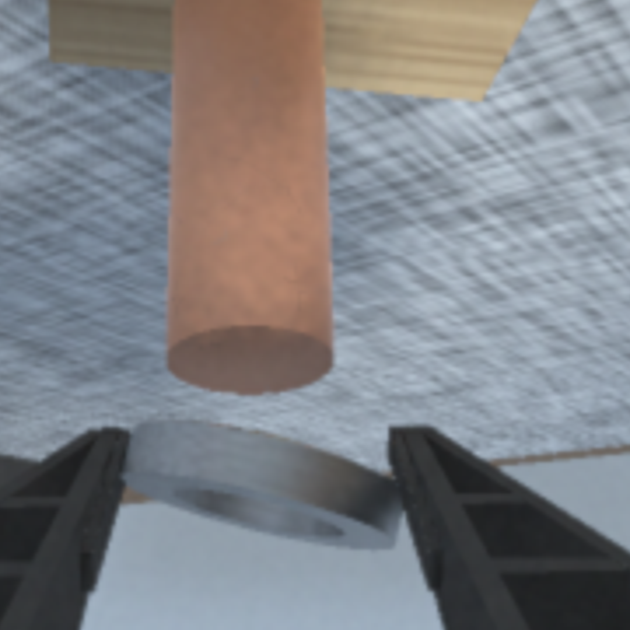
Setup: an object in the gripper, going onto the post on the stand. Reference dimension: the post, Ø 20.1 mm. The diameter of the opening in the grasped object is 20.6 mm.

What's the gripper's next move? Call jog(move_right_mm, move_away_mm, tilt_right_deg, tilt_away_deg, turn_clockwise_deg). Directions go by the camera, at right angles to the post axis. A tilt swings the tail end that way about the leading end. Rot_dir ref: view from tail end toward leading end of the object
jog(-2.1, -1.8, 14, -8, 0)
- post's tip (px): (250, 362)
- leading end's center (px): (269, 463)
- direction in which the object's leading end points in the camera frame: [0.24, -0.95, 0.21]
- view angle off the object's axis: 79 degrees
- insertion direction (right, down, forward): [0.00, -0.94, 0.35]
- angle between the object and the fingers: 58 degrees
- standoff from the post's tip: 12 mm
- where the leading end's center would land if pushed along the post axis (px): (268, 368)
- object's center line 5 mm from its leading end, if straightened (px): (269, 504)
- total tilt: 16 degrees
